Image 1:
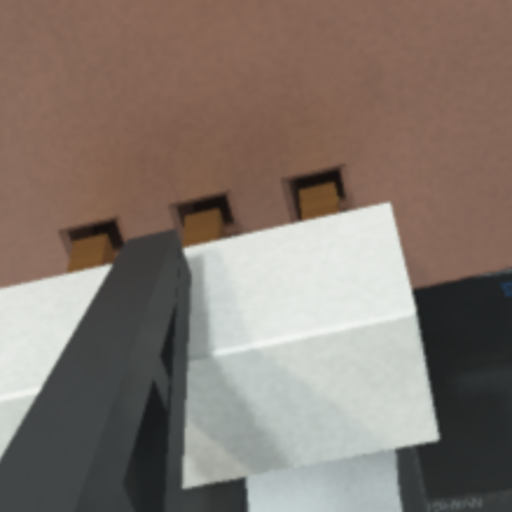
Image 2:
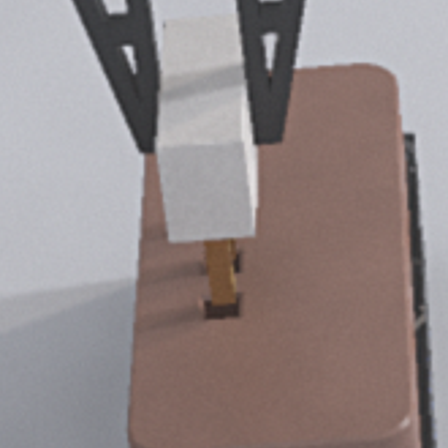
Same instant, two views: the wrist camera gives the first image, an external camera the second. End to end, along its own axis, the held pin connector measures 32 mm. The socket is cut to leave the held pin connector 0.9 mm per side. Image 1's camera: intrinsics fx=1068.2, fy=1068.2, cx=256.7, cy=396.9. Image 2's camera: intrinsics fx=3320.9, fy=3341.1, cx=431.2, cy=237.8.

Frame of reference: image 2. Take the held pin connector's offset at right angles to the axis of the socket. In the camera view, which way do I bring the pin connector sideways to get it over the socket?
To the left
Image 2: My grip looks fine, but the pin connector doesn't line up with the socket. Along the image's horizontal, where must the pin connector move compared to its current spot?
To the left of it.
